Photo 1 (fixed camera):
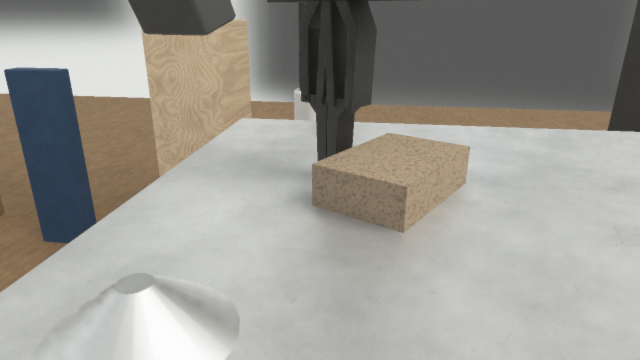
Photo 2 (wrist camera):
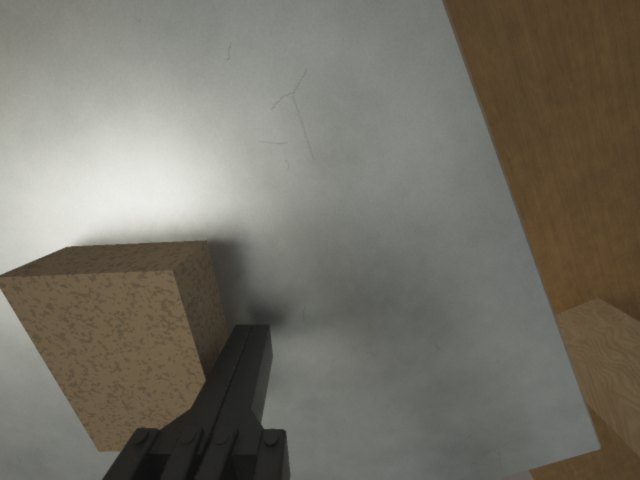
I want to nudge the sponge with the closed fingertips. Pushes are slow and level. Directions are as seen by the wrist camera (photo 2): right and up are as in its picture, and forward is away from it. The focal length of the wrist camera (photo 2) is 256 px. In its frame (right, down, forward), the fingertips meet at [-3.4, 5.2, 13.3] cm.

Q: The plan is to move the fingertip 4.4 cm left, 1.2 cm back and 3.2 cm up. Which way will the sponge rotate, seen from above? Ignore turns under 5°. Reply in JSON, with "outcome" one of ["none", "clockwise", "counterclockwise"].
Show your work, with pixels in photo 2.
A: The push goes from [254, 341] to [154, 283].
In photo 2, it goes mostly left.
The center of mass is at [149, 351]. Projected to the push's height, it's at [155, 344].
The push's line passes above the center of mass.
Pushing left, above the center of mass, turns it counterclockwise.
Answer: {"outcome": "counterclockwise"}
